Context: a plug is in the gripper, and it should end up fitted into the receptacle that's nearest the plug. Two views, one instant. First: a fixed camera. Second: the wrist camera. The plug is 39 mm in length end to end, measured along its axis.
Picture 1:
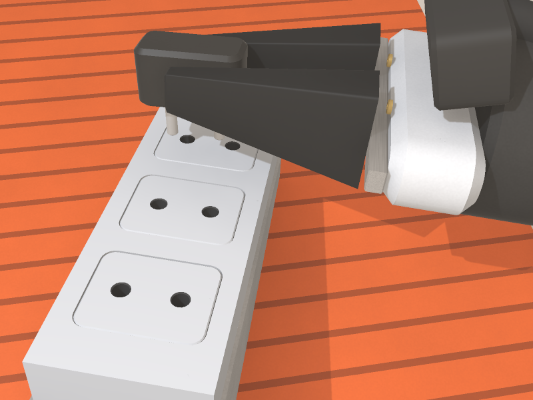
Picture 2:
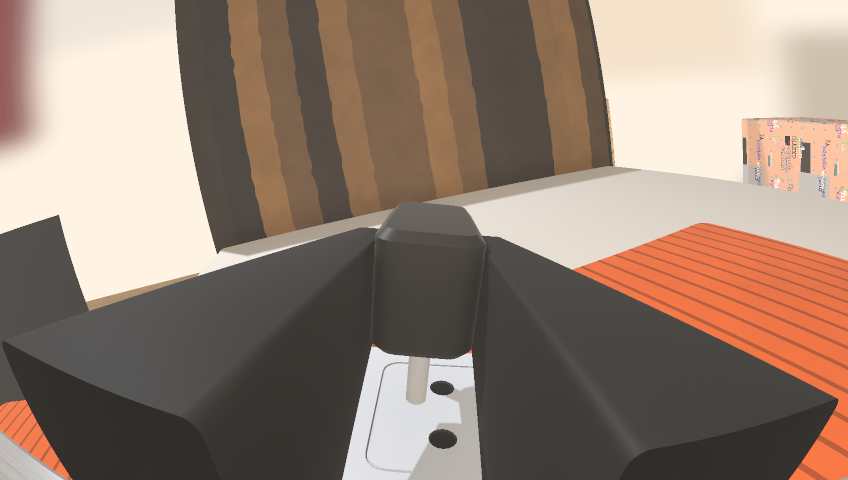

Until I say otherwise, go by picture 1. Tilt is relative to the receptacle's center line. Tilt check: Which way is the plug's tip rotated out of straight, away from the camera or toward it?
The tip is rotated 2° toward the camera.
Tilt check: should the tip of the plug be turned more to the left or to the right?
left
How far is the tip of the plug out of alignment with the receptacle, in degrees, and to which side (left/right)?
3 degrees, right
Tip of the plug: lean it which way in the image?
Left
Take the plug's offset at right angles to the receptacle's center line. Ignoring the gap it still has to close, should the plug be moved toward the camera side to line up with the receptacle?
No
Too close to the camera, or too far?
Too close.
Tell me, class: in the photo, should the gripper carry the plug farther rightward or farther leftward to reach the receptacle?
It should carry it farther rightward.
